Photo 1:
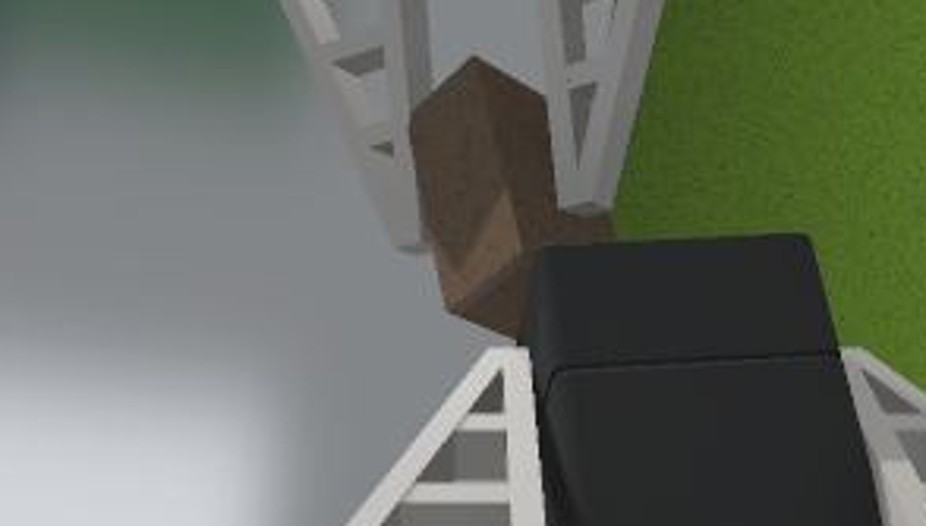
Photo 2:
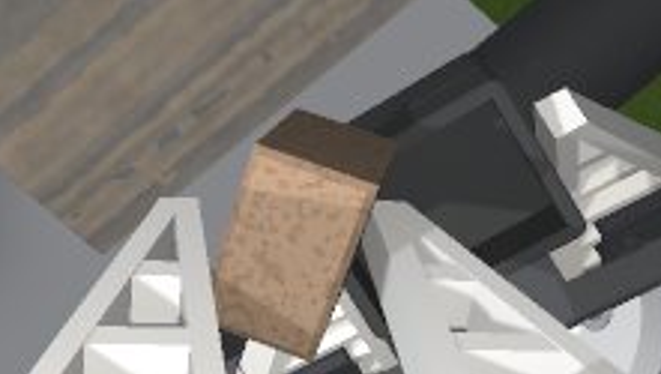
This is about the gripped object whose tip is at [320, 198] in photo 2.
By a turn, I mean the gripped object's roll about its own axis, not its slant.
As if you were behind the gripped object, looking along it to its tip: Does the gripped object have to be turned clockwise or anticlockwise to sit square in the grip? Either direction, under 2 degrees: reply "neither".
Anticlockwise
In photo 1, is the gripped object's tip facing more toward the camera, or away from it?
Toward
